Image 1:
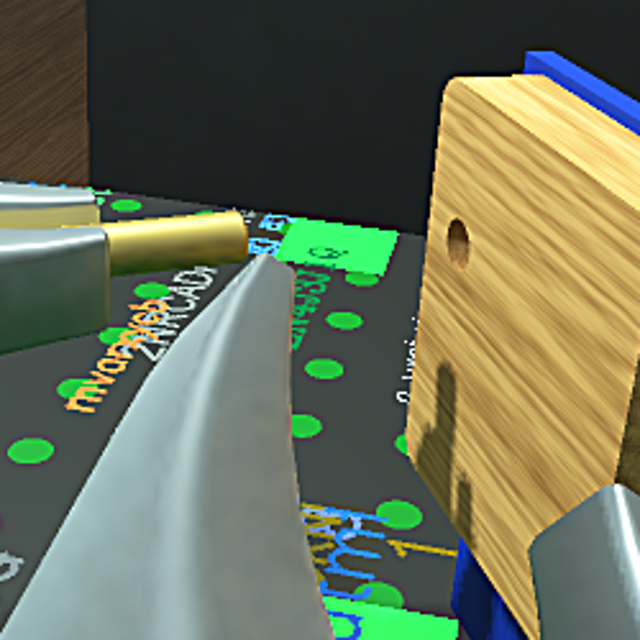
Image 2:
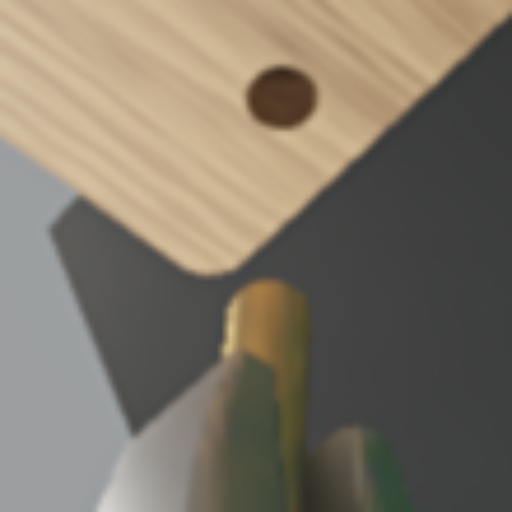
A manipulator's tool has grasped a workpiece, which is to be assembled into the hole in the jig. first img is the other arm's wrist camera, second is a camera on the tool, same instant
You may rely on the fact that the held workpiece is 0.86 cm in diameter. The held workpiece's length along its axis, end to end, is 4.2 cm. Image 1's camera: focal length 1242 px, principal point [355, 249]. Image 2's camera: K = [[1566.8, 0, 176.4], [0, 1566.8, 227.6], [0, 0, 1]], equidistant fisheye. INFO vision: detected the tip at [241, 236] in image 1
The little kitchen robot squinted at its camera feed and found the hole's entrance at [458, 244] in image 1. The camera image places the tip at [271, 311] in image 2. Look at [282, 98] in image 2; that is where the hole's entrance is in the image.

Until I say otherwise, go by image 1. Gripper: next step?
Swing the workpiece's tail end 3° away from the viewer, pivoting on its tip. Move the workpiece 4.3 mm toward the bottom of the picture and 0.5 mm away from the viewer. Then push it straight in.
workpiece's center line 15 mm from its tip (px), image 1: [152, 245]
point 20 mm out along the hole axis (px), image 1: [351, 253]
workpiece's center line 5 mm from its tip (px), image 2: [269, 339]
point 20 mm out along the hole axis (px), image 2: [284, 183]
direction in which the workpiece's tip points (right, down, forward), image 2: [0.09, -0.53, 0.85]
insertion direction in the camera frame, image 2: [0.04, -0.56, 0.83]
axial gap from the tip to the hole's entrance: 39.0 mm
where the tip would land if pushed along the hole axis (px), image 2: [268, 125]
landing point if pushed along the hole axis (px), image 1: [457, 220]
